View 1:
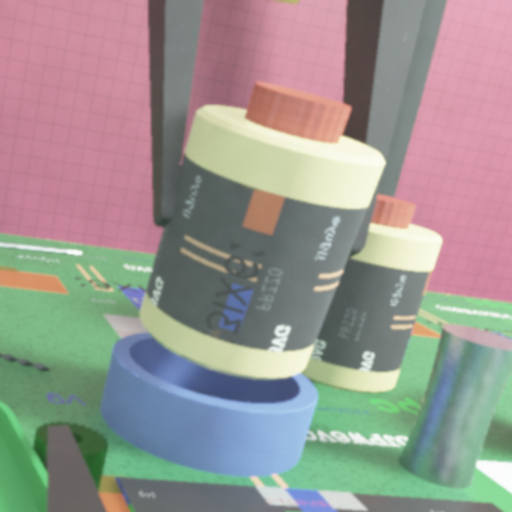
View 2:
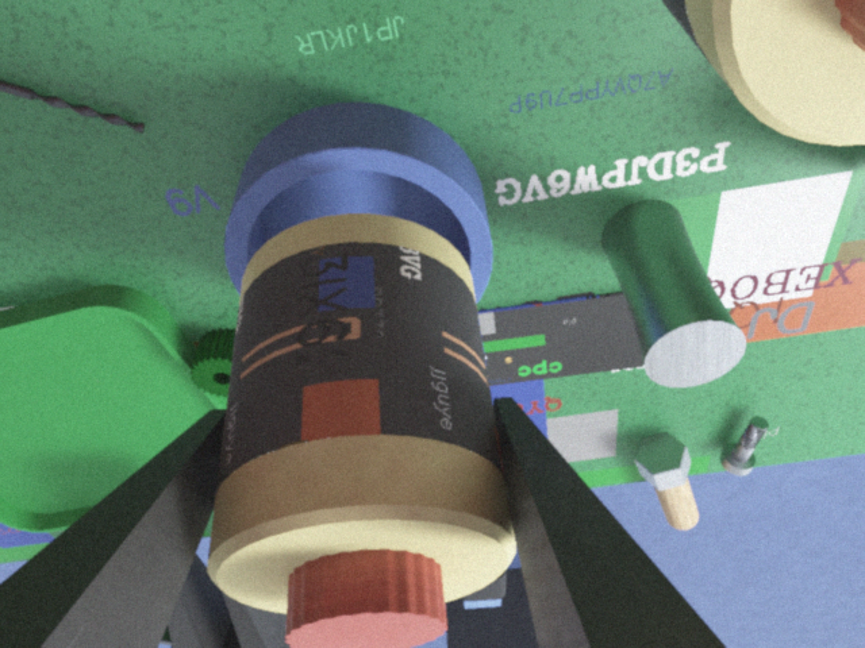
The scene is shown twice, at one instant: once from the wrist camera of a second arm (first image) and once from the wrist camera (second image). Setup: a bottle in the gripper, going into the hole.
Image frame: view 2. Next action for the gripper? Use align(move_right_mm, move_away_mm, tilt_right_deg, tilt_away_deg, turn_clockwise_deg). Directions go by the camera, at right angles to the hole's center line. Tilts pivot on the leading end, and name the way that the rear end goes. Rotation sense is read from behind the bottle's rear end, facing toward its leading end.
align(0.0, -0.3, -3, -6, 0)
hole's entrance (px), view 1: (214, 367)
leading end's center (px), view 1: (221, 339)
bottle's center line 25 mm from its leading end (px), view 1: (241, 279)
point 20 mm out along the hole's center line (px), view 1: (226, 319)
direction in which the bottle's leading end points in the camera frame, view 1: [-0.23, 0.89, 0.40]
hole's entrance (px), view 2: (360, 266)
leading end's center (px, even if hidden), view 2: (359, 293)
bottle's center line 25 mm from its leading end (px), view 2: (361, 364)
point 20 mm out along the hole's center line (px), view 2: (358, 312)
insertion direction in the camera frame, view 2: [-0.05, -0.71, 0.70]
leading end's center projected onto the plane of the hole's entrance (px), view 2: (360, 267)
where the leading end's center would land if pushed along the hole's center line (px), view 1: (214, 367)

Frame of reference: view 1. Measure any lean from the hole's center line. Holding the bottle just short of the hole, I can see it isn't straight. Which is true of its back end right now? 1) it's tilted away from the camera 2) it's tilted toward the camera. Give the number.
2

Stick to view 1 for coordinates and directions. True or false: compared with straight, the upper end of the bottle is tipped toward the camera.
True
